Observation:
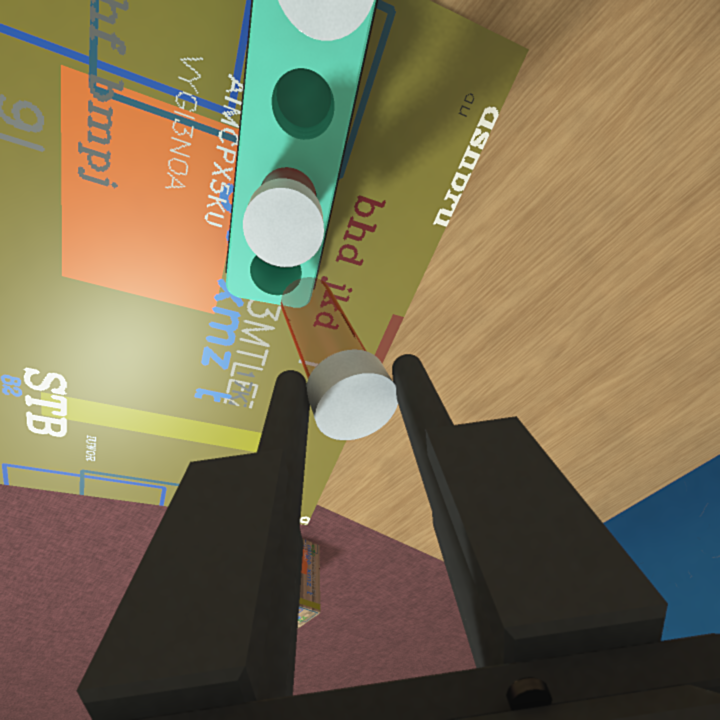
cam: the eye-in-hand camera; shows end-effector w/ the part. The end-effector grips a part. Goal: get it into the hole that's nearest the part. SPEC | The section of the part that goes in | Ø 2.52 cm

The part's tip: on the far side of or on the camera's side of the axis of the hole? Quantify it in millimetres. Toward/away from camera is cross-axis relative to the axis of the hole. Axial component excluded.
far side, 4 mm
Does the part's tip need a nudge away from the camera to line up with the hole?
no
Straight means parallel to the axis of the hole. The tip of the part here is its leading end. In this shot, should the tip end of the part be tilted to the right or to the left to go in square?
It should be tilted to the right.
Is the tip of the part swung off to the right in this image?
No.
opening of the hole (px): (276, 272)
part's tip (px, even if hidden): (306, 300)
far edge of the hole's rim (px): (274, 295)
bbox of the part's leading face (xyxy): [282, 278, 329, 320]
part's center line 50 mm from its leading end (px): (335, 360)
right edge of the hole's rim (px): (301, 275)
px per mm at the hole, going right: 2.0
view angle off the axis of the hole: 24°
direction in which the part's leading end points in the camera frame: [-0.32, -0.57, 0.75]
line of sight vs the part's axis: 31°
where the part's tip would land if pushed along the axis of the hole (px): (306, 282)
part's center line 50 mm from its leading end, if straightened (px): (305, 360)
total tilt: 13°
